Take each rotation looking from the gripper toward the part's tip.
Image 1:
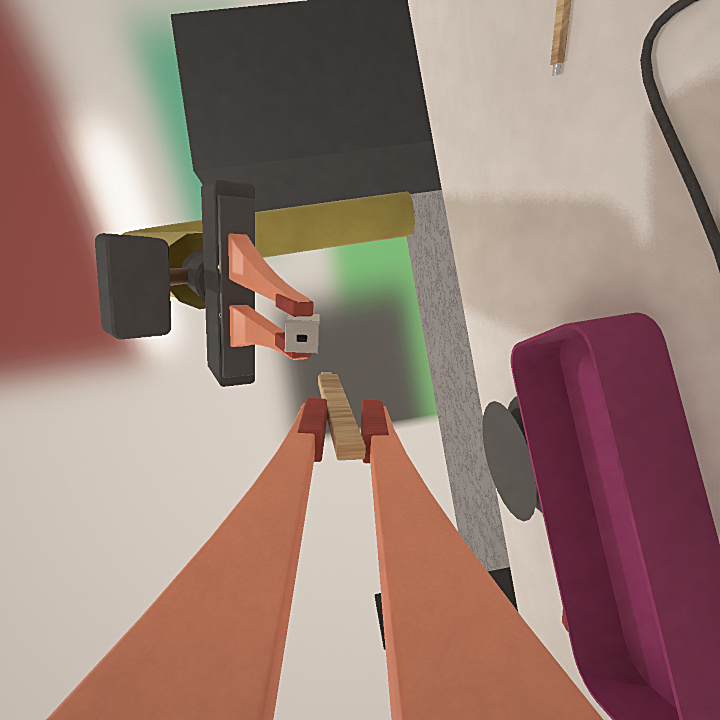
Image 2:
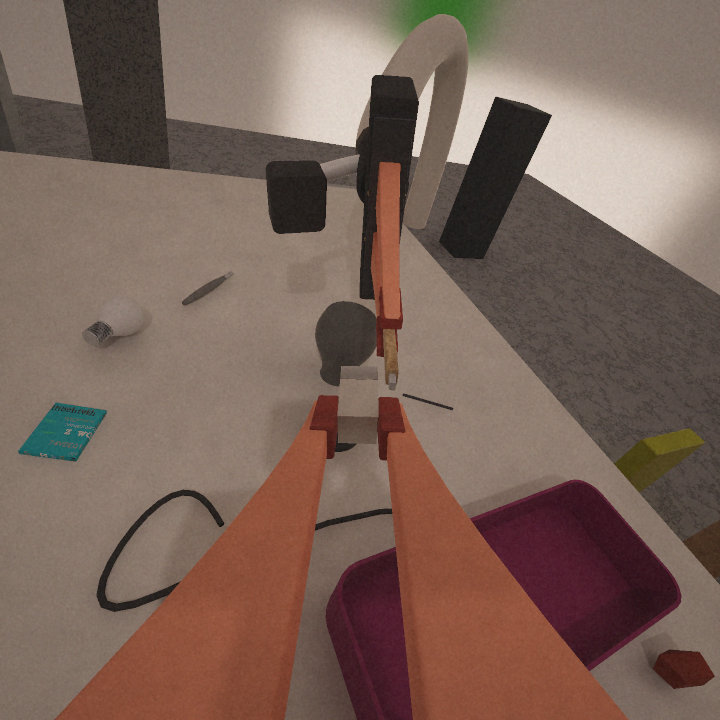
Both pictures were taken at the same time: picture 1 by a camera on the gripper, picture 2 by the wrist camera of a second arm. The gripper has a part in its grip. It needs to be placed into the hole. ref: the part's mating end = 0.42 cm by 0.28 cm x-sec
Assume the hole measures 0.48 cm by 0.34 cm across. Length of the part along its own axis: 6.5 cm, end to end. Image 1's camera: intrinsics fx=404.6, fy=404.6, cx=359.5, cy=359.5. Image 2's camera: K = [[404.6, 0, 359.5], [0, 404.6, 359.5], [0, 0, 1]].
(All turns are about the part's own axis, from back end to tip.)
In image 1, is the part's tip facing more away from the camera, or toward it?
away
